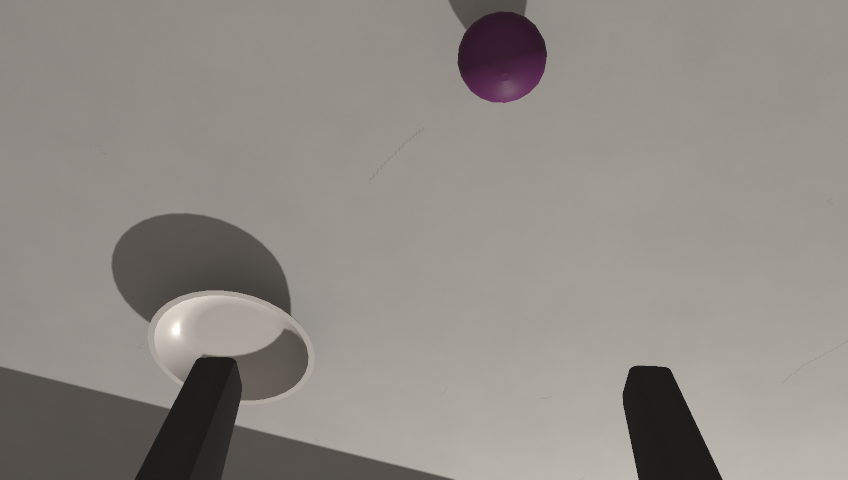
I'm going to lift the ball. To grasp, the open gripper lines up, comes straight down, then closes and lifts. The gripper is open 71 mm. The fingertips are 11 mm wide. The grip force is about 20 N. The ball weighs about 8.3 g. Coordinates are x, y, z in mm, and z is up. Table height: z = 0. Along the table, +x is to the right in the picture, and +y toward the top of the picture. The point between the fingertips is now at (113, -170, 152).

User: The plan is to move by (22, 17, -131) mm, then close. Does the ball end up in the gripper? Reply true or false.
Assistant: false

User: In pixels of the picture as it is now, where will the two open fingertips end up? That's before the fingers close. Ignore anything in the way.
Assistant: (395, 22) and (619, 25)

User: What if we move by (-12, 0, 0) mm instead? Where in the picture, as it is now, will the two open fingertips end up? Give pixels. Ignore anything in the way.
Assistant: (176, 373) and (561, 381)

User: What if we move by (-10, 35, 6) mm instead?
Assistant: (121, 245) and (604, 253)
